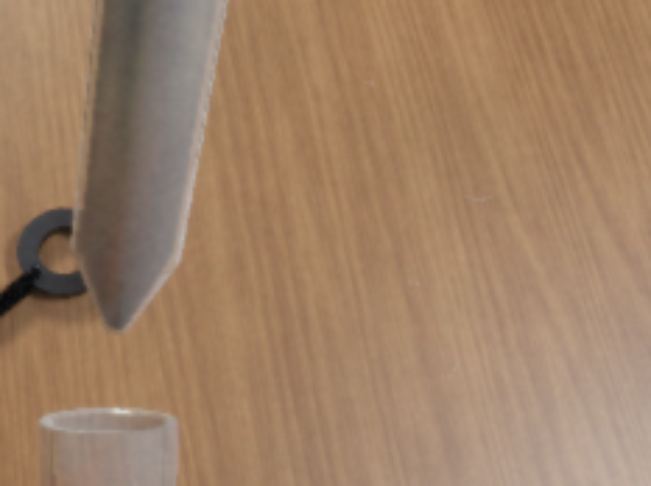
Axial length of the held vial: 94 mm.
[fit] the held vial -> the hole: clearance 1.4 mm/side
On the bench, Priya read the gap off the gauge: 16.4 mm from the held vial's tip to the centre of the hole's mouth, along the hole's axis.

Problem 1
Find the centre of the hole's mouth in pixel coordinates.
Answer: (108, 420)
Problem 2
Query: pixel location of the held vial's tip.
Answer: (115, 326)
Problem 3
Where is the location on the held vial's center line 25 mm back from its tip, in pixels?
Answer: (134, 189)
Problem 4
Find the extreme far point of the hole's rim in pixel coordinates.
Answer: (108, 410)
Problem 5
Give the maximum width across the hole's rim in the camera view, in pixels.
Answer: 114
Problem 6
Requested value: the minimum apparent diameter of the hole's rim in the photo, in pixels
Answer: 21
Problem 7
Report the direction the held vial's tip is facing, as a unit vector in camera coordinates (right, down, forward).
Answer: [-0.11, 0.76, 0.64]
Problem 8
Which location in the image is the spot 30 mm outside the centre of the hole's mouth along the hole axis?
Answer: (108, 240)
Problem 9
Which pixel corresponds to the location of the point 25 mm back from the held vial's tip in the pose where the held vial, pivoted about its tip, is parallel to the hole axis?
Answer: (115, 167)
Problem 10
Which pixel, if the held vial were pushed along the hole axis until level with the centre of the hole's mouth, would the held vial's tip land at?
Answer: (115, 427)
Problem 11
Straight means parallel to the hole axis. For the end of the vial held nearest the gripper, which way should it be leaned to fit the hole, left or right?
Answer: left
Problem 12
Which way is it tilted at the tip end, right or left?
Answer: left
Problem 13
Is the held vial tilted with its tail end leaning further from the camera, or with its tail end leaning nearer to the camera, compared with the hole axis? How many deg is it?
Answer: 33 degrees nearer
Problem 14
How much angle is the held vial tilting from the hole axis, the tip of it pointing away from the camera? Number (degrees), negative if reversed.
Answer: 33
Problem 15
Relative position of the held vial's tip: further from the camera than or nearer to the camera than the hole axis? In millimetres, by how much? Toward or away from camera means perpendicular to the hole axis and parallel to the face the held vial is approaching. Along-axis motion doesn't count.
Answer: Hard to tell from this view: somewhere between 12 mm nearer and 1 mm nearer. A closer look or another angle would help.
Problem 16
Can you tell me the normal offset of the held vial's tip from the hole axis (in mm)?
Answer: 7
